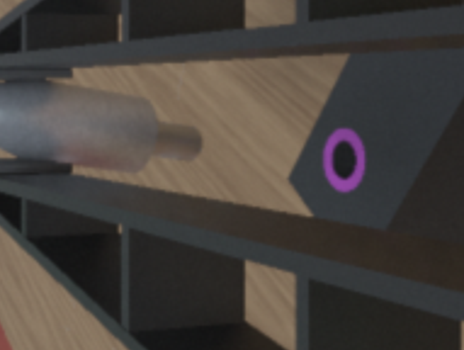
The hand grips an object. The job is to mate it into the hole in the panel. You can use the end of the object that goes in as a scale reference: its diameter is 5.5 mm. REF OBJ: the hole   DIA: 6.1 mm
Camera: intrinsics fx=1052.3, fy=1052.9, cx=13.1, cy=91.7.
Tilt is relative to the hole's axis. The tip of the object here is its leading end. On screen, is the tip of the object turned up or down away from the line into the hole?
down

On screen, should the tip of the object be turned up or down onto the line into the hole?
up

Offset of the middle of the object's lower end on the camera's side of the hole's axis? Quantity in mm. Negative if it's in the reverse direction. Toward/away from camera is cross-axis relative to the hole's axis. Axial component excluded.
-11

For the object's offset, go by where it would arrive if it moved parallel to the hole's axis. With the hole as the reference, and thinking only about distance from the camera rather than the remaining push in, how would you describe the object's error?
Further from the camera than the target

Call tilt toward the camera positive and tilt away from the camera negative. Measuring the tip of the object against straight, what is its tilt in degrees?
-4°

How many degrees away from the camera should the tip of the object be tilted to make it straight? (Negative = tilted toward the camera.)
-4°

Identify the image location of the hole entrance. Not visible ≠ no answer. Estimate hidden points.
x=344, y=159

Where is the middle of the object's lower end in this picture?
x=195, y=144

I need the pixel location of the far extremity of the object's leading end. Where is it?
x=188, y=144

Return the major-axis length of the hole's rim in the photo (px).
40 px

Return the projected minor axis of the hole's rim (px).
26 px

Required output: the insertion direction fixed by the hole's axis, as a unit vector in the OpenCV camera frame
[0.93, 0.04, 0.36]

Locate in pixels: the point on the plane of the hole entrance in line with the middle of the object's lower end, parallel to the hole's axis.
x=298, y=147

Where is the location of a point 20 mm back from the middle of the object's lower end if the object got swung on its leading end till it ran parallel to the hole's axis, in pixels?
x=78, y=142
